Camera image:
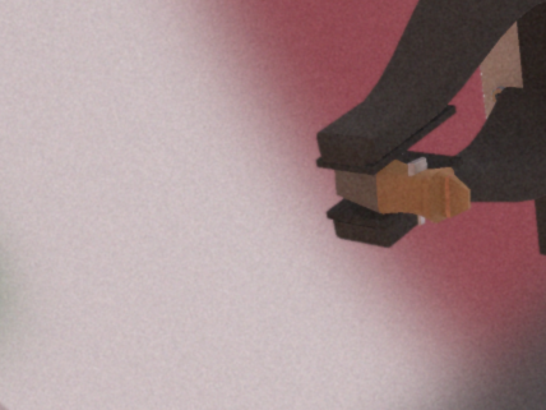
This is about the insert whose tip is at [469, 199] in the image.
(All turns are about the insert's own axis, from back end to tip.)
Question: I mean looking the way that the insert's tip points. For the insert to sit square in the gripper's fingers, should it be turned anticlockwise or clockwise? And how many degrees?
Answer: Clockwise, 10 deg
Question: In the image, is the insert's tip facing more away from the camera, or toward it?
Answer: Toward
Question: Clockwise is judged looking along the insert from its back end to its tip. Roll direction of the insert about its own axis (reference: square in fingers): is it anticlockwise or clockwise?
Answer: Anticlockwise
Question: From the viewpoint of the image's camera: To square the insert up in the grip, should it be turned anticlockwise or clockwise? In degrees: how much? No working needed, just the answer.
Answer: Anticlockwise, 10 deg
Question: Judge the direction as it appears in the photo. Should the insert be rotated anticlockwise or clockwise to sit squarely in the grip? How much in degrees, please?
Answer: Anticlockwise, 10 deg
